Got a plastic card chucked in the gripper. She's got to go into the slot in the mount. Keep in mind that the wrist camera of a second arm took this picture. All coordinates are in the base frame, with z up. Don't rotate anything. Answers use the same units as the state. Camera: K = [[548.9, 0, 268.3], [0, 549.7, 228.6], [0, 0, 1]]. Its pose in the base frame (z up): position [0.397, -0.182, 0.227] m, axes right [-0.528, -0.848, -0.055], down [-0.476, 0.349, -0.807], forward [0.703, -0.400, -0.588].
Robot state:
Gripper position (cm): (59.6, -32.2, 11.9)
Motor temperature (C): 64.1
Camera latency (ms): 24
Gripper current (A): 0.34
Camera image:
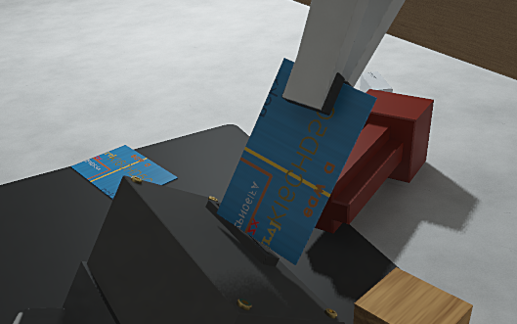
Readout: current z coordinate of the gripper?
11.9 cm
